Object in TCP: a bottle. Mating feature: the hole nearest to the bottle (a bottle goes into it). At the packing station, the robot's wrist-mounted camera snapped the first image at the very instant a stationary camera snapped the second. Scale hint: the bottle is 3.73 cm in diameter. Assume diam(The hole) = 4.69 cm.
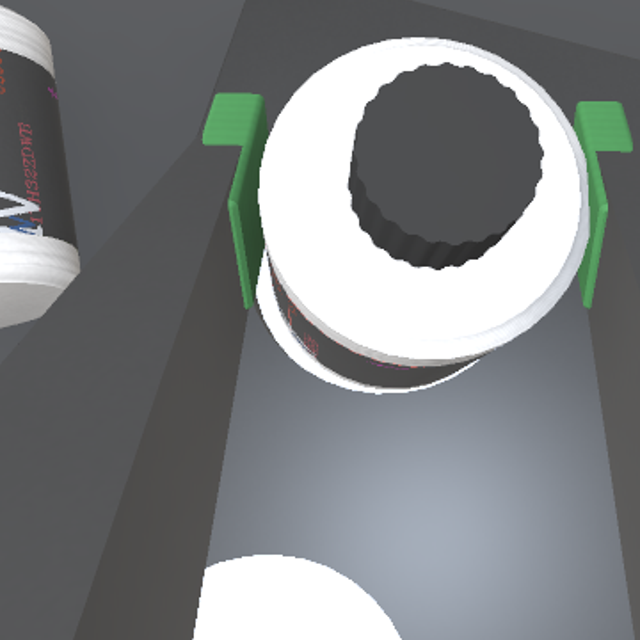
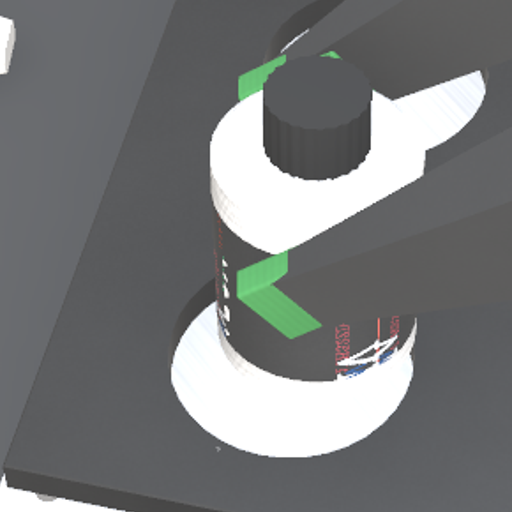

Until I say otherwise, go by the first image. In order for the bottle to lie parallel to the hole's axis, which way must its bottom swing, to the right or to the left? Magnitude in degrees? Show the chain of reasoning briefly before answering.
Bottom at (393, 272)
50 mm back along its center line: (435, 183)
If it were straight, that would be at (380, 177)
The difference has a component of 55.3 px to the right
At about 9.34 px/mm, that's 55.3 / 9.34 = 5.9 mm
Its top leans asin(5.9 / 50) = 7° that way, so its bottom points to the left
Answer: right, 7°
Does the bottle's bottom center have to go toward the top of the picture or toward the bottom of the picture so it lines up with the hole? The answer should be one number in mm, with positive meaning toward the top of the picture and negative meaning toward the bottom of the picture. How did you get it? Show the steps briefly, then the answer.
Bottom at (393, 272), hole at (389, 250)
Gap along the axis ≈ 5.6 mm
Pushed straight in, it lands at (394, 279)
Its miss has a component of 28.8 px toward the bottom of the picture
Scale that way ≈ 5.9 px/mm
Offset = 28.8 / 5.9 = 4.9 mm
Answer: 4.9
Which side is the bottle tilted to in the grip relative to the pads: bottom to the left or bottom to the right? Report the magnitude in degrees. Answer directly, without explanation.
left, 7°
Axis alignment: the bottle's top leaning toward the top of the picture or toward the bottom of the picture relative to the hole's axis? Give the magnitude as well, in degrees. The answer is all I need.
0°
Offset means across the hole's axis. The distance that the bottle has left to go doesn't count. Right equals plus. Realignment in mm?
-0.9 mm
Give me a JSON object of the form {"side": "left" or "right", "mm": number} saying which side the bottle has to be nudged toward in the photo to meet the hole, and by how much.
{"side": "left", "mm": 0.9}
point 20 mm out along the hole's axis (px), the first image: (385, 219)
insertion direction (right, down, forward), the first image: [-0.10, 0.27, 0.96]
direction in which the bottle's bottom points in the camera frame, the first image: [-0.22, 0.25, 0.94]
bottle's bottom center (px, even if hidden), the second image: (316, 332)
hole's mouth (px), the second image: (291, 353)
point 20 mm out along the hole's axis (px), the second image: (289, 291)
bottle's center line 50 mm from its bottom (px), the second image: (317, 138)
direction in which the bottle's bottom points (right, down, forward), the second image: [-0.01, 0.66, 0.75]
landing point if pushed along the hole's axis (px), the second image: (317, 348)
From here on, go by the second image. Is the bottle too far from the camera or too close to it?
Too far from the camera, by 0.8 mm.
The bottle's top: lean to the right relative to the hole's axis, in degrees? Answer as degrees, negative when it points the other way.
1
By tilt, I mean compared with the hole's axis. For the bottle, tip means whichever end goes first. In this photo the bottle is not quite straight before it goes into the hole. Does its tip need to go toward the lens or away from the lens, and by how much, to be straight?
Away from the lens, 7°
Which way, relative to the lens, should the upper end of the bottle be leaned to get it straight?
Toward the lens
